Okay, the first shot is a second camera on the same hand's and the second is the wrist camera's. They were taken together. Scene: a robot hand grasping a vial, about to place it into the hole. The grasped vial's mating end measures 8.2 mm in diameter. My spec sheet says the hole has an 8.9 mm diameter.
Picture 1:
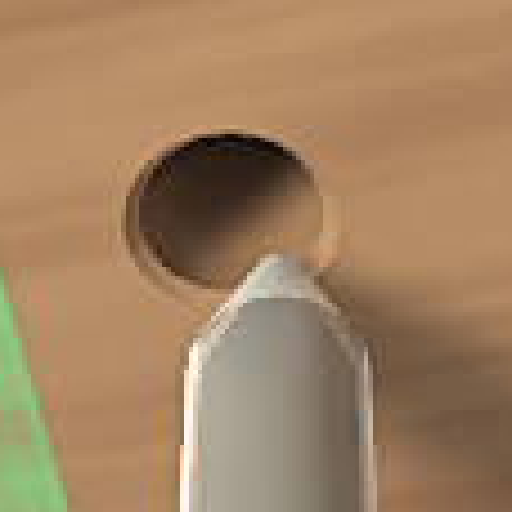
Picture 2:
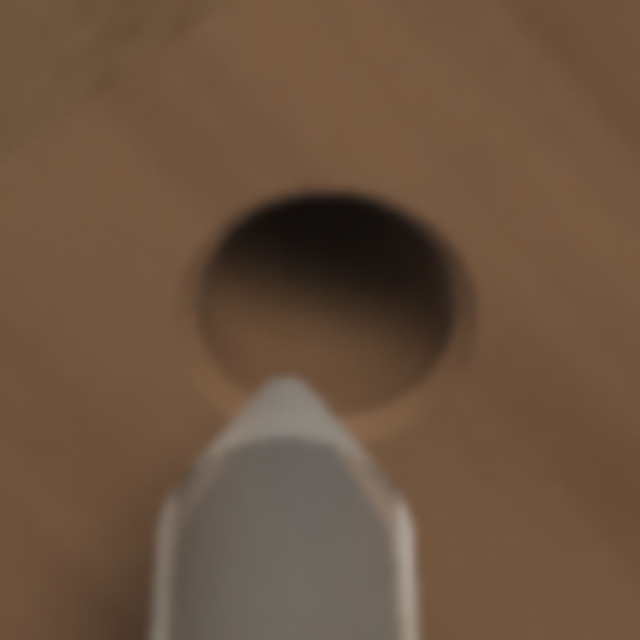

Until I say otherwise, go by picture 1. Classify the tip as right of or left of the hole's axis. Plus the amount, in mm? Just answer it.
right, 2.3 mm

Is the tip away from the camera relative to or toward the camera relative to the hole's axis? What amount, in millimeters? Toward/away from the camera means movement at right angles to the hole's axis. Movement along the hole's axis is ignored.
away, 2.6 mm
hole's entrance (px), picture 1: (231, 222)
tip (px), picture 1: (278, 272)
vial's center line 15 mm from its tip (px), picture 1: (278, 491)
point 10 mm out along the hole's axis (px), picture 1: (226, 359)
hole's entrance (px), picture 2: (326, 319)
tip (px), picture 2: (285, 402)
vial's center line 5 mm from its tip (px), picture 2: (285, 497)
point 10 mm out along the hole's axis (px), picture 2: (330, 511)
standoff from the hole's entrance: 0.2 mm
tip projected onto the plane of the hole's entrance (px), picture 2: (285, 400)
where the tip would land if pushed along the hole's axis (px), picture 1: (278, 270)
